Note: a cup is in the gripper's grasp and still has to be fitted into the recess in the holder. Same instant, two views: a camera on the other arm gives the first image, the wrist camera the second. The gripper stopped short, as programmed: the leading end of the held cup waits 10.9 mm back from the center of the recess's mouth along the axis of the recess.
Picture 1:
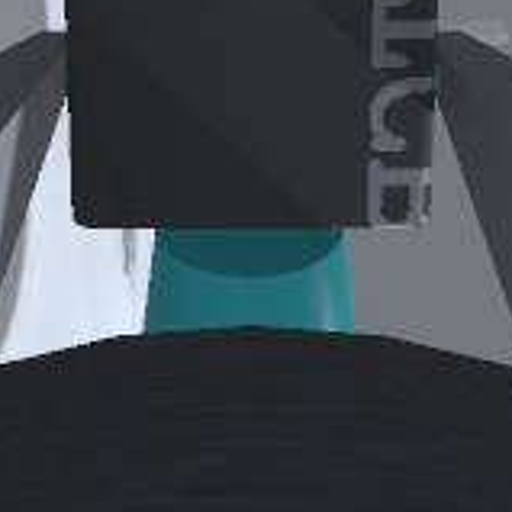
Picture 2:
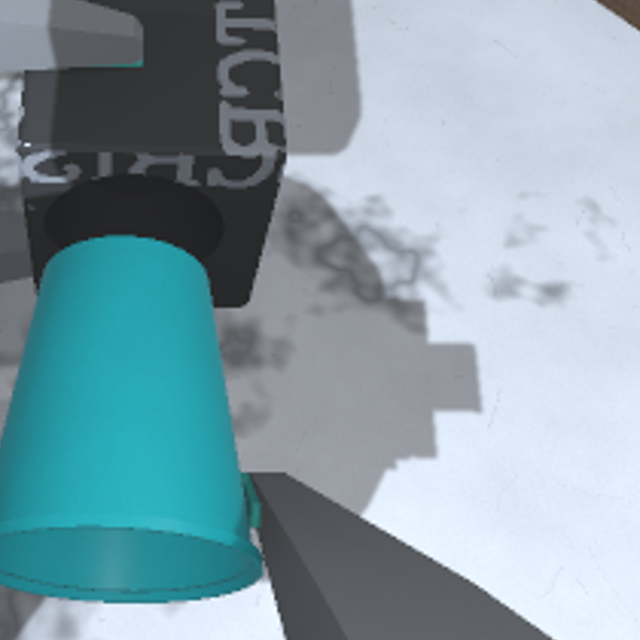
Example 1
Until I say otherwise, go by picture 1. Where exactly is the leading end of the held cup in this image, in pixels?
(249, 222)
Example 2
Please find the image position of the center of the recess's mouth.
(267, 162)
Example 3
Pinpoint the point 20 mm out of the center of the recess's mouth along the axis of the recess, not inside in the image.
(267, 264)
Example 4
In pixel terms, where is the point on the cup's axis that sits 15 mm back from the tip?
(249, 299)
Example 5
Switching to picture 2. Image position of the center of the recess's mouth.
(133, 230)
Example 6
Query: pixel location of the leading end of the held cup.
(125, 283)
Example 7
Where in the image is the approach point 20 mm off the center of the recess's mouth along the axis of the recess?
(131, 314)
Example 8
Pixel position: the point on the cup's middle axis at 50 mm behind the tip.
(115, 522)
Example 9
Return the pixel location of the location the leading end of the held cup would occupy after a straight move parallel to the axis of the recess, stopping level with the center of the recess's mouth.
(126, 239)
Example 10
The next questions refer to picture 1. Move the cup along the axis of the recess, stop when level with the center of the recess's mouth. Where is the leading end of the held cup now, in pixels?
(249, 166)
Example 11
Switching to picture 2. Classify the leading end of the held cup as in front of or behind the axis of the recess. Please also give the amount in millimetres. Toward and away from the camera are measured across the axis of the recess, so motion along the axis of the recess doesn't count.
Behind, 3.2 mm
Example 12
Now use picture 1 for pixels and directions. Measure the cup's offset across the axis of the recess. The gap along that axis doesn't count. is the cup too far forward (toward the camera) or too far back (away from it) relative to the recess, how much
too far forward, 1.5 mm
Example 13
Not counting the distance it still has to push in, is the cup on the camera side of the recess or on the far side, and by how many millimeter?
On the camera side, 1.5 mm.
